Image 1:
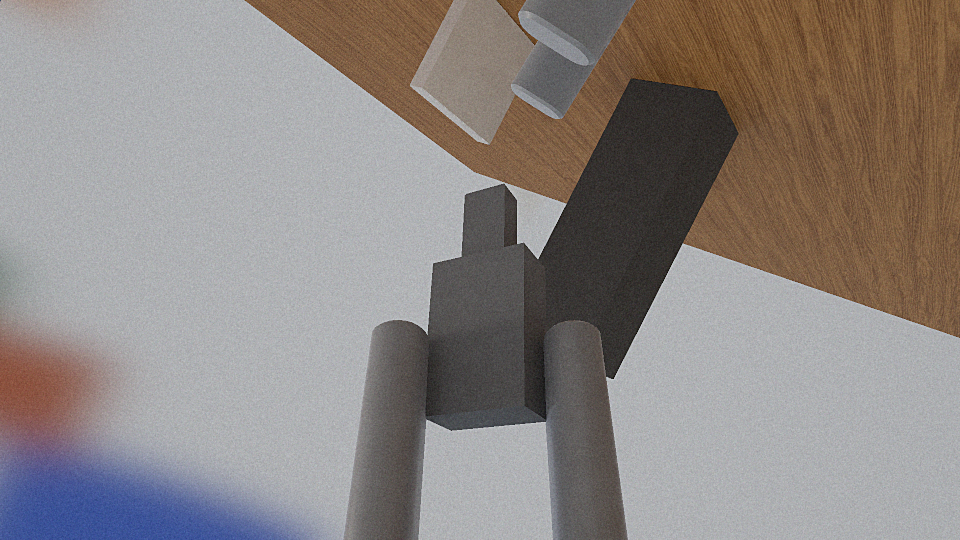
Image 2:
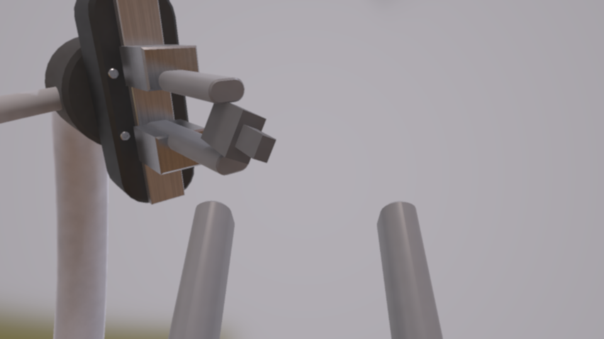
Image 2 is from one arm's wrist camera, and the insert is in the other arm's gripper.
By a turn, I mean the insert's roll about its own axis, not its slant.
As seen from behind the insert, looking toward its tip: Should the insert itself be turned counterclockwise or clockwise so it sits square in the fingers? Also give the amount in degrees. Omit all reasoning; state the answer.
27 deg clockwise
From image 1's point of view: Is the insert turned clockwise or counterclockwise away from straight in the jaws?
Counterclockwise
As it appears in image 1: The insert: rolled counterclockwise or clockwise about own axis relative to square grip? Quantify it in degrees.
27 deg counterclockwise
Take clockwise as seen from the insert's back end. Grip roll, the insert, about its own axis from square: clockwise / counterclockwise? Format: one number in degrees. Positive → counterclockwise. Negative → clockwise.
+27
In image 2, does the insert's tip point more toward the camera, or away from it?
Toward
